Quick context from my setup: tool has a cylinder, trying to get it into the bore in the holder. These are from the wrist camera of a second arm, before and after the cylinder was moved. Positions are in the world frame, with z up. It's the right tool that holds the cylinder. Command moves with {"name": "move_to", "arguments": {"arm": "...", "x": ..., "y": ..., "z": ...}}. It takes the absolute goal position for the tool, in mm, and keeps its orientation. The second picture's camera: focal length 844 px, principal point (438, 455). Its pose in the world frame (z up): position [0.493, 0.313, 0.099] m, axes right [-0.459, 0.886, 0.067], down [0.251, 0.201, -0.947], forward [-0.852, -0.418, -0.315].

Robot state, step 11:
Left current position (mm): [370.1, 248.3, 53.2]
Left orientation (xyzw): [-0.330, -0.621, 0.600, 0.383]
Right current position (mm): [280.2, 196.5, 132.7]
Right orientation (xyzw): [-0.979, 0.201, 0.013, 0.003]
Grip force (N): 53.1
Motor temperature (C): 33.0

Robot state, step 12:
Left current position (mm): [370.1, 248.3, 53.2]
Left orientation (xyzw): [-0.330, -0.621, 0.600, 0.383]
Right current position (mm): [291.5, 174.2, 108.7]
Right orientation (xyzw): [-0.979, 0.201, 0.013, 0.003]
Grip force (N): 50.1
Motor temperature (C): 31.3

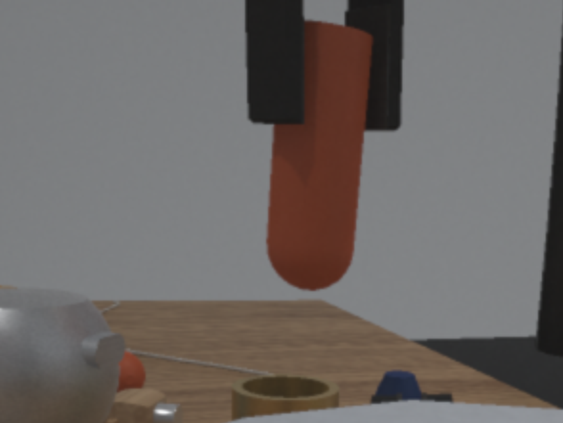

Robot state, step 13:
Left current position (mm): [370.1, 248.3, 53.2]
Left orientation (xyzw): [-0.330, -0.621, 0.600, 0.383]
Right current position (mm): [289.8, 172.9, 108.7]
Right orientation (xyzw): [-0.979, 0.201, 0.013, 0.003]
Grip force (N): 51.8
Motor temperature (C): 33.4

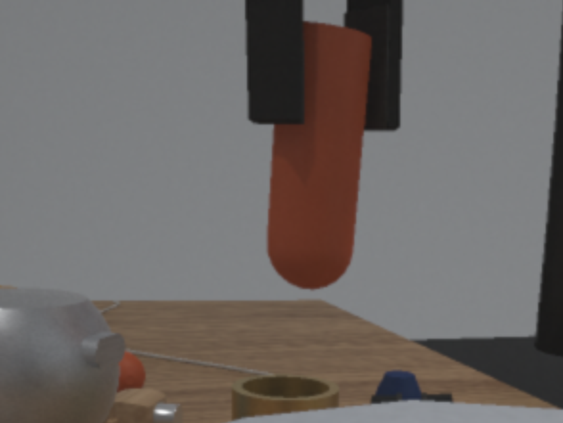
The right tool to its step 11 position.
{"name": "move_to", "arguments": {"arm": "right", "x": 280.2, "y": 196.5, "z": 132.7}}
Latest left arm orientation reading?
[-0.330, -0.621, 0.600, 0.383]
